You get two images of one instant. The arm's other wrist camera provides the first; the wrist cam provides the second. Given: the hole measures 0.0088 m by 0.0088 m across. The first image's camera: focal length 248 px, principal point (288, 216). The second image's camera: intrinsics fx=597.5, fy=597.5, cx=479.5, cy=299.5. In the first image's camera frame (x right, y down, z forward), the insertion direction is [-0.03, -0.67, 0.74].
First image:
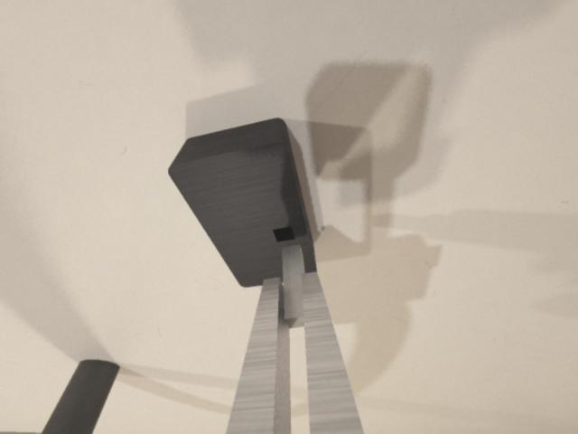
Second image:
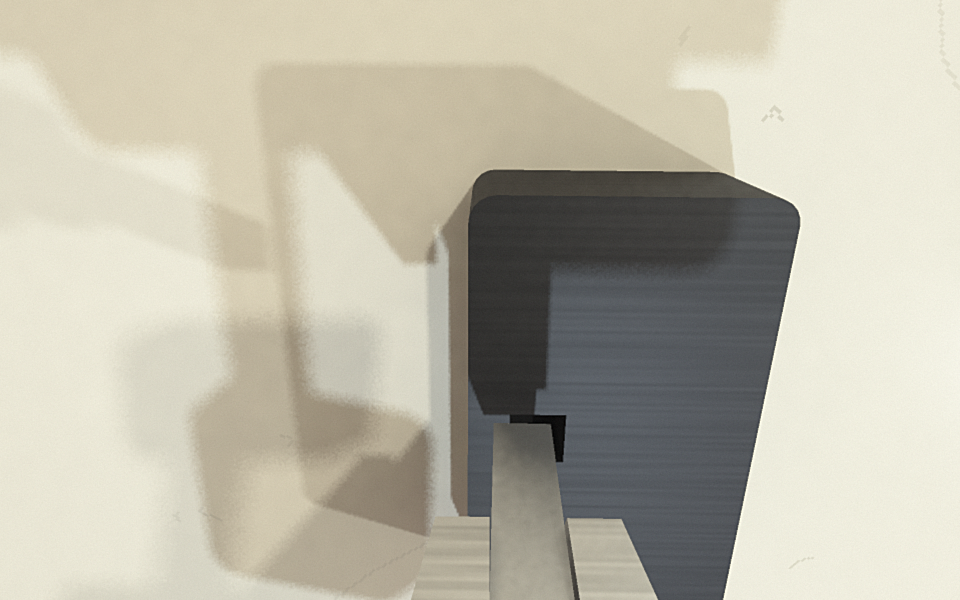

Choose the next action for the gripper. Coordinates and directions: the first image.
Move the grasped square piece 4 mm to the left and 3 mm toward the viewer. Then slide it straight in.

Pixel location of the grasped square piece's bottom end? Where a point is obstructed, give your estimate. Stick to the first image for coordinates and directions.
(292, 251)

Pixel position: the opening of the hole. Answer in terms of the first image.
(284, 234)

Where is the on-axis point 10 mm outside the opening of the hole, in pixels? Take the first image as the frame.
(284, 251)

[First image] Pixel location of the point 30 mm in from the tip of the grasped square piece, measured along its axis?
(297, 316)

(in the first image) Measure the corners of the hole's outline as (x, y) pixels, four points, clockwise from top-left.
(272, 229), (291, 226), (295, 239), (277, 242)

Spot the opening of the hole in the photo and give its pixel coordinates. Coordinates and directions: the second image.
(536, 438)

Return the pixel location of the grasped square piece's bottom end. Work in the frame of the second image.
(521, 447)

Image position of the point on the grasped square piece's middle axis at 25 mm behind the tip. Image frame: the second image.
(528, 588)

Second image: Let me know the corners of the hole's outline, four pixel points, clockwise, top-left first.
(509, 414), (566, 415), (563, 462), (508, 461)

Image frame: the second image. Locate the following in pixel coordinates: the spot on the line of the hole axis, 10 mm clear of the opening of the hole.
(542, 479)

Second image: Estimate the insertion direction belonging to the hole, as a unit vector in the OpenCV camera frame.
[0.01, -0.36, 0.93]

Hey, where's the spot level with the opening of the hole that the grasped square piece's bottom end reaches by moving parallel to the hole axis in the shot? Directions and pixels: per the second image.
(518, 417)

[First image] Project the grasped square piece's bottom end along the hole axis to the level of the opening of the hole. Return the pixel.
(292, 238)

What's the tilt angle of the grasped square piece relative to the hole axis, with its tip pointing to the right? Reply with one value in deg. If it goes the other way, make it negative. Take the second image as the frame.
+1
